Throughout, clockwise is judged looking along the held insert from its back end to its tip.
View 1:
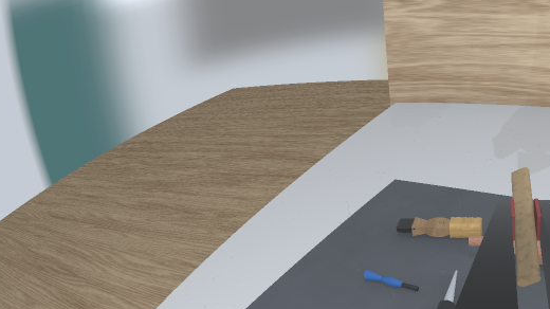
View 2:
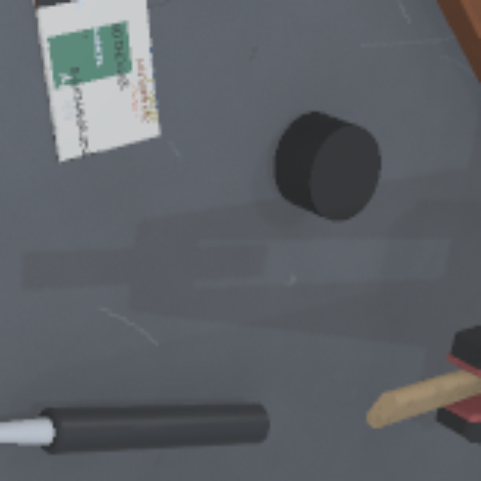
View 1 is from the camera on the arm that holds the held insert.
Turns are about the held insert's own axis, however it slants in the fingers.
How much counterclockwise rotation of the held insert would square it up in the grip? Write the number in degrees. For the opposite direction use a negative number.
-28.5
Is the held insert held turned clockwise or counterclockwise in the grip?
Counterclockwise
